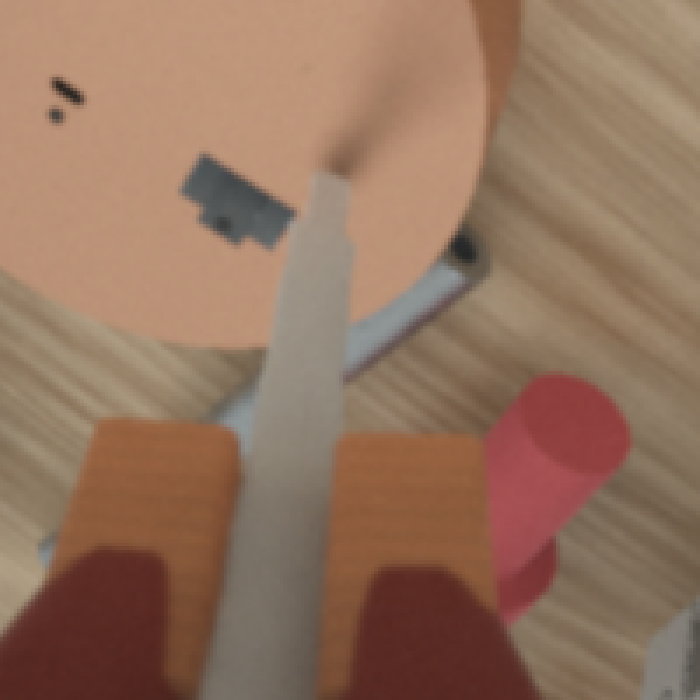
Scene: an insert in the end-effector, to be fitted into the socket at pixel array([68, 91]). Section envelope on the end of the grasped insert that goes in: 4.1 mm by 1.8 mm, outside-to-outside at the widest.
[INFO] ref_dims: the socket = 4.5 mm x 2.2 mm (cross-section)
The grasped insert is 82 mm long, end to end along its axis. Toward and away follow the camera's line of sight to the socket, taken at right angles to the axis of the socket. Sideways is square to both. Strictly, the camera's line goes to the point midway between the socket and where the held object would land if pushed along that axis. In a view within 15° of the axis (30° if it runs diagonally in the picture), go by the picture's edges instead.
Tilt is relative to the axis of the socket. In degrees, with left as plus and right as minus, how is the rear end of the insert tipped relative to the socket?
-4°

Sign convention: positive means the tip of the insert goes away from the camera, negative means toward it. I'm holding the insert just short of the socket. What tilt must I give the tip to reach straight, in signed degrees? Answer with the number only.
-19

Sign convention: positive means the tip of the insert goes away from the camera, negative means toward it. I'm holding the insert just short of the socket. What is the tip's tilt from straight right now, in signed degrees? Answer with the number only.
19

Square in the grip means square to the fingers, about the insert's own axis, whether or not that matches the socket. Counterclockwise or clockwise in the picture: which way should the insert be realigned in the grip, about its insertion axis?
counterclockwise

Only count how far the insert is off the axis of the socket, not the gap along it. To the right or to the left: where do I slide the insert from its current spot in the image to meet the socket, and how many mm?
To the left, 28 mm
